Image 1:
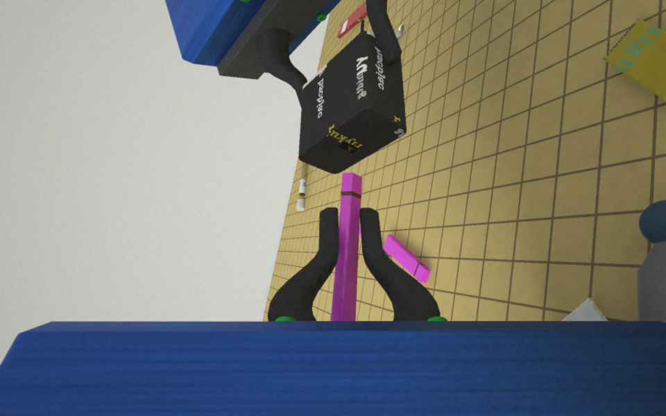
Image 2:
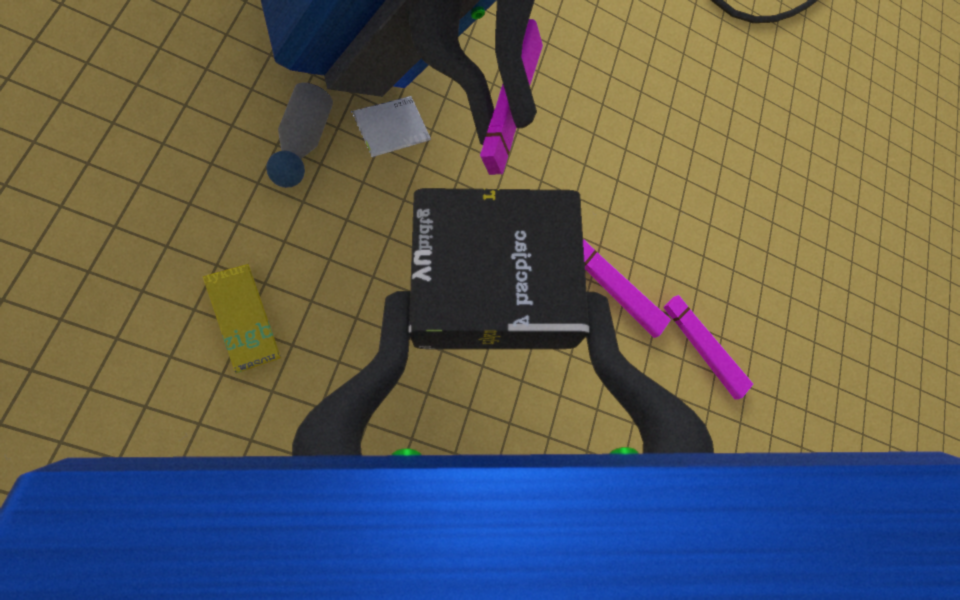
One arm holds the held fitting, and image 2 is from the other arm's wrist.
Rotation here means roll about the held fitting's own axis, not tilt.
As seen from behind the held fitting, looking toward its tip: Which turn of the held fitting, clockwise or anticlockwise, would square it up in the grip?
clockwise
